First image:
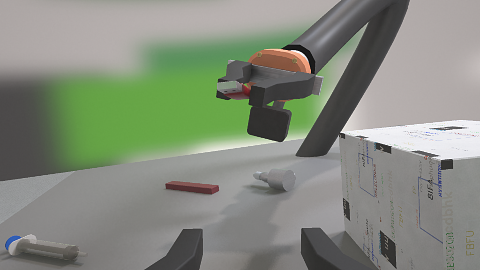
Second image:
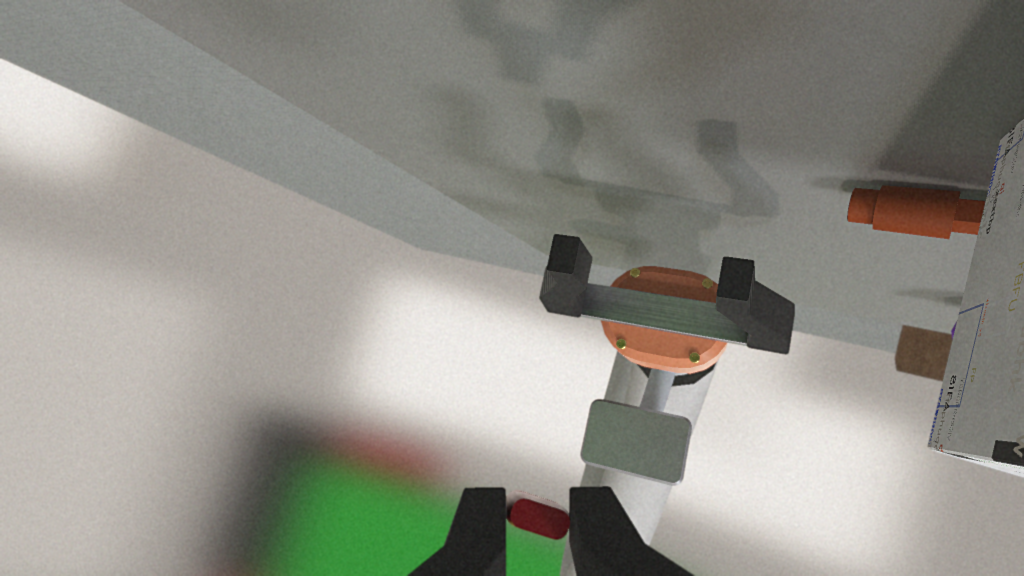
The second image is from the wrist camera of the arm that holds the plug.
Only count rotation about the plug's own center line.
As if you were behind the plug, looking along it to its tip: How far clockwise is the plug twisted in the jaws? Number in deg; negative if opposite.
+17
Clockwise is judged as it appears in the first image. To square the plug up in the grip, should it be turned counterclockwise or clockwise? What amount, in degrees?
clockwise, 17°
